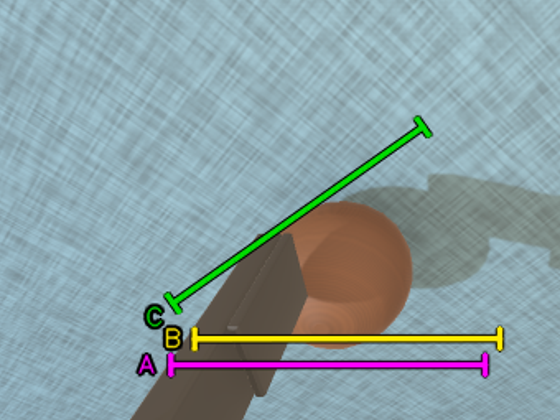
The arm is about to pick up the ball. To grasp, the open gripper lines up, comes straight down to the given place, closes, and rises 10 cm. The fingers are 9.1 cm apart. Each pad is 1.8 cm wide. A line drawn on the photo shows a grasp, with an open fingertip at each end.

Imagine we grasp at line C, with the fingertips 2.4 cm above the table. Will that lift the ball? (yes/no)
no
